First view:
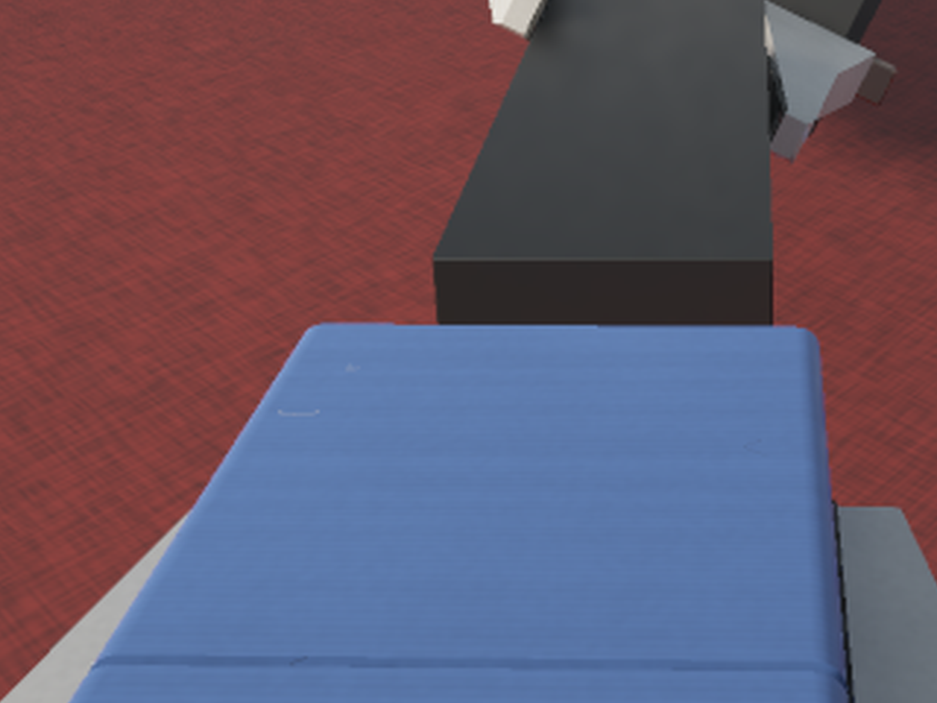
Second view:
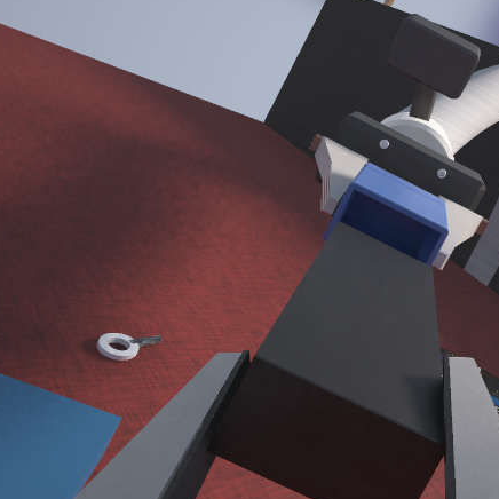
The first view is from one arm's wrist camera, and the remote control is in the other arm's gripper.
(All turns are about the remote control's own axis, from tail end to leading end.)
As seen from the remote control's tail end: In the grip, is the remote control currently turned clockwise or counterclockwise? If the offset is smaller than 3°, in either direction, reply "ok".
Clockwise
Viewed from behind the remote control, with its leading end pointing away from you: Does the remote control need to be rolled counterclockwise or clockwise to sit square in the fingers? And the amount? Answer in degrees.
Counterclockwise, 26°
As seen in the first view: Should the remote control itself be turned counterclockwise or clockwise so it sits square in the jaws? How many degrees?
Clockwise, 26°
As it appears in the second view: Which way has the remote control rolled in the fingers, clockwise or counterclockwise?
Clockwise
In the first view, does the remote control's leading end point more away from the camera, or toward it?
Toward
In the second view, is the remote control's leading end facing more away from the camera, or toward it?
Away
